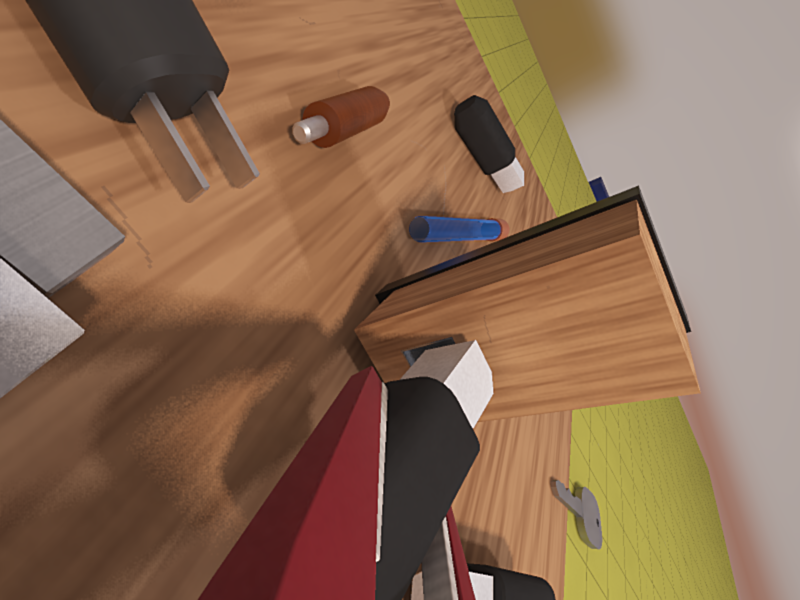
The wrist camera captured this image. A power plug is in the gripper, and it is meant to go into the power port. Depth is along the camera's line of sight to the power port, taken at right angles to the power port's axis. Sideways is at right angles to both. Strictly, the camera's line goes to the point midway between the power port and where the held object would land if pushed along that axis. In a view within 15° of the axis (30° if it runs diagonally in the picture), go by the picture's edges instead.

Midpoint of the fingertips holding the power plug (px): [402, 436]
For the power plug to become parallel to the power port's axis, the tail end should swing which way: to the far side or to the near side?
Near side
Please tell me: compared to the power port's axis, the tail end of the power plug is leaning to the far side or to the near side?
Far side
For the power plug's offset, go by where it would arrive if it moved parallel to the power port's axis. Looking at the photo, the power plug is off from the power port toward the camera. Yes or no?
Yes
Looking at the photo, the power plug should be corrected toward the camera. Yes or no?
No
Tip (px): [462, 369]
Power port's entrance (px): [438, 369]
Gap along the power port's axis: 0.002 m
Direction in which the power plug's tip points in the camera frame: [0.51, -0.44, 0.74]
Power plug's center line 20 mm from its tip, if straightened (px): [428, 432]
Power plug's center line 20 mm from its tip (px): [418, 431]
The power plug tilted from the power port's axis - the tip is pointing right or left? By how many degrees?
5° right
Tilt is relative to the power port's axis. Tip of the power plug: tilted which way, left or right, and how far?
5° to the right
